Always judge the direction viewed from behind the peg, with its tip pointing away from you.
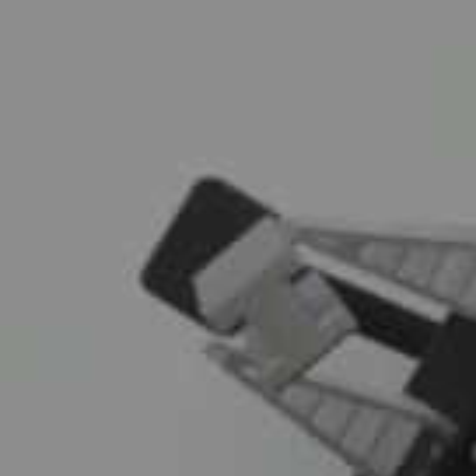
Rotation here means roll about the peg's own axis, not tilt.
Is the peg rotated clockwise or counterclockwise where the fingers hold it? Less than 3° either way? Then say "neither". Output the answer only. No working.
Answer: Counterclockwise
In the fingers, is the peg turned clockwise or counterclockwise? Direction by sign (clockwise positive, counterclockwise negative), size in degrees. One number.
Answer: -20
